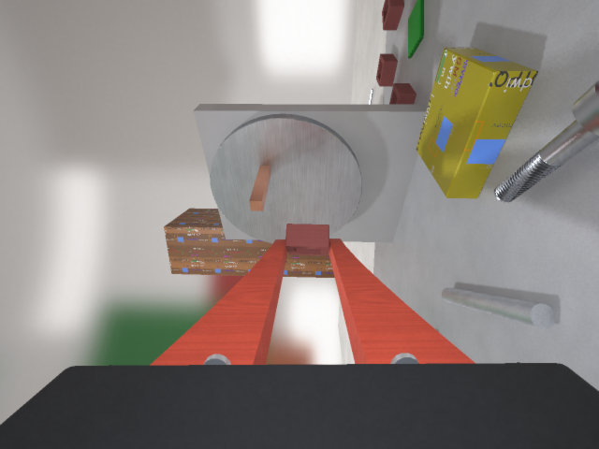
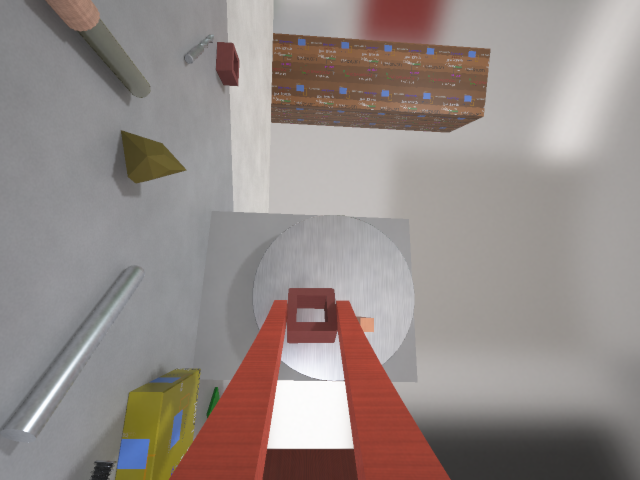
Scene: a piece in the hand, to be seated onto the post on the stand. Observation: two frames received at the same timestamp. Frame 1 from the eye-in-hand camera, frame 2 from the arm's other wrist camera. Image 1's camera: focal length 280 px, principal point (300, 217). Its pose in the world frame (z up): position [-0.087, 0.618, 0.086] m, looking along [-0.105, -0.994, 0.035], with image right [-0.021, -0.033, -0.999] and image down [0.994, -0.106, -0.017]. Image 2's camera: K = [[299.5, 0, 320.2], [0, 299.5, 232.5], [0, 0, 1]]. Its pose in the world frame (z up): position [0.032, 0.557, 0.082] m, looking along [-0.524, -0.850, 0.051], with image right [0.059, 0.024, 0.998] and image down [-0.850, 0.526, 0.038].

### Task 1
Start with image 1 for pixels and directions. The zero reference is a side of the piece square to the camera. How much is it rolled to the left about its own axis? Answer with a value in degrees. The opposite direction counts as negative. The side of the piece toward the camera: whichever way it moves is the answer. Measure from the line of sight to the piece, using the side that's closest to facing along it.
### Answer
3
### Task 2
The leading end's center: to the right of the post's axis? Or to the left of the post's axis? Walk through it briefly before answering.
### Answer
Leading end at (308, 230), post at (256, 206)
Gap along the axis ≈ 21.0 mm
Pushed straight on, it lands at (309, 209)
Its miss has a component of 52.8 px to the right
Scale that way ≈ 1.45 px/mm
Offset = 52.8 / 1.45 = 36.4 mm
Answer: right
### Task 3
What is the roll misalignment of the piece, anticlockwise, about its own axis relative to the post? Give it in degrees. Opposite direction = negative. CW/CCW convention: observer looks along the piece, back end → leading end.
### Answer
2
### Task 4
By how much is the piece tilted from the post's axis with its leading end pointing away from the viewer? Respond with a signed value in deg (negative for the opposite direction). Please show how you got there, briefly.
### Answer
If it were straight, the piece would be seen about 43° from end-on
It's seen about 74° from end-on
Its back end leans 74 - 43 = 31° away from the viewer, so its leading end points toward the viewer
Answer: -31
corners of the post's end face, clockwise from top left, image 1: (249, 201), (261, 201), (263, 211), (250, 211)
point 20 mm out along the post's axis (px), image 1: (251, 225)
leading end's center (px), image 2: (310, 321)
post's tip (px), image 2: (367, 324)
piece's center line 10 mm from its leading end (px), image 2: (311, 311)
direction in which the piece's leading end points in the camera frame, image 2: [-0.08, 0.71, 0.70]
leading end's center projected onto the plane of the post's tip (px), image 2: (309, 320)
